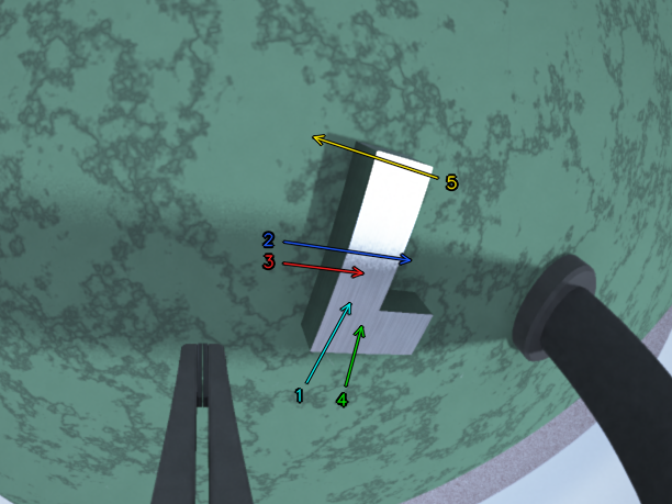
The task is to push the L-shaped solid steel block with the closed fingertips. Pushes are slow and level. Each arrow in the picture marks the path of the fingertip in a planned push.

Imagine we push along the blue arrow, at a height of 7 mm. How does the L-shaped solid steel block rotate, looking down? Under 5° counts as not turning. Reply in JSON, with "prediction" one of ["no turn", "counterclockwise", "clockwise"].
{"prediction": "clockwise"}
